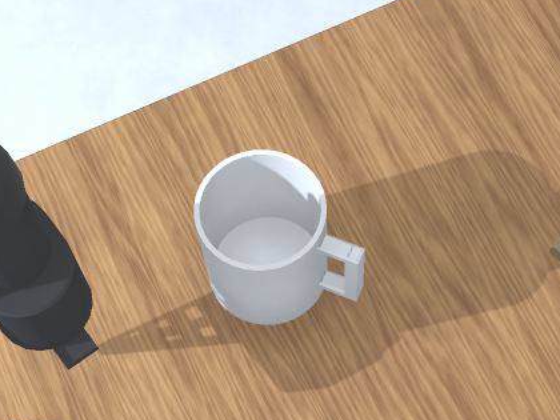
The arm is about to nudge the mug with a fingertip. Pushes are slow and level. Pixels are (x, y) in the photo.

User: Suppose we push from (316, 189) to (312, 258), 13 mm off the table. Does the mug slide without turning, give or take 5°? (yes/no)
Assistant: no
